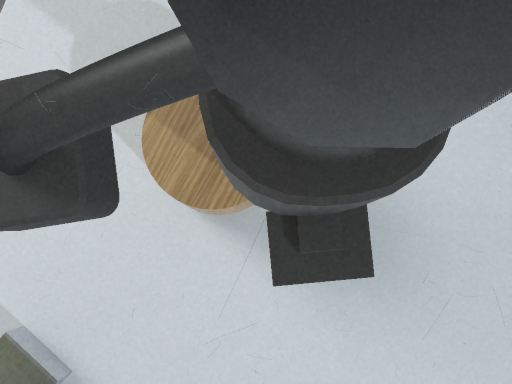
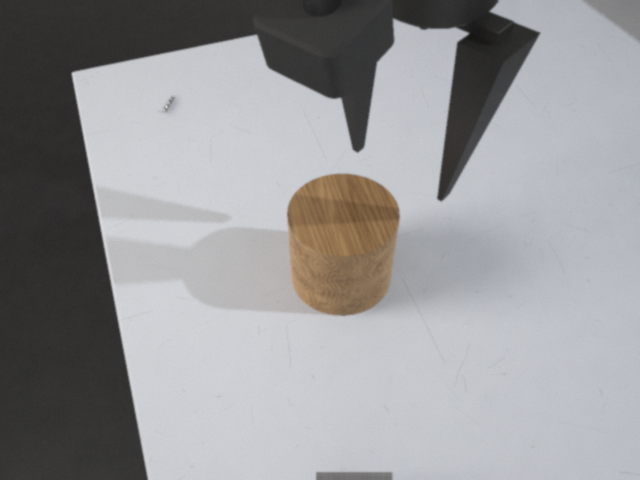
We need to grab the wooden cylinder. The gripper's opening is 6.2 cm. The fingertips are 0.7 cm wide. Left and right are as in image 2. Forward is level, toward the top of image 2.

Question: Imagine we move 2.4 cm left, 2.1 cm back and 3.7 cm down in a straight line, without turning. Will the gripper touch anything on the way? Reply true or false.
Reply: true
